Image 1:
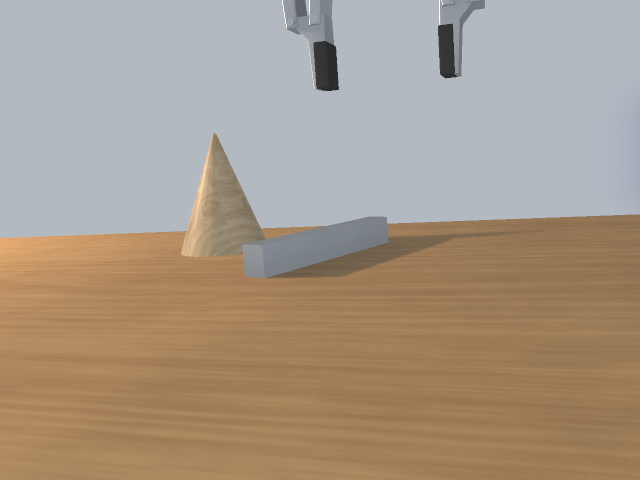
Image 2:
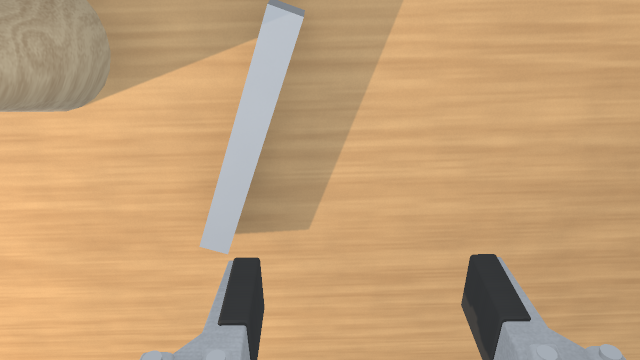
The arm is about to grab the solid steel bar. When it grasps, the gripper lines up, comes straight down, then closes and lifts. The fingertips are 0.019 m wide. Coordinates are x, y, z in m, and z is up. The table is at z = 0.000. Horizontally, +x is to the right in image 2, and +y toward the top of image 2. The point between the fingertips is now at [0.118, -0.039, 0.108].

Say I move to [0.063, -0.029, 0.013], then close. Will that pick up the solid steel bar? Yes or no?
Yes
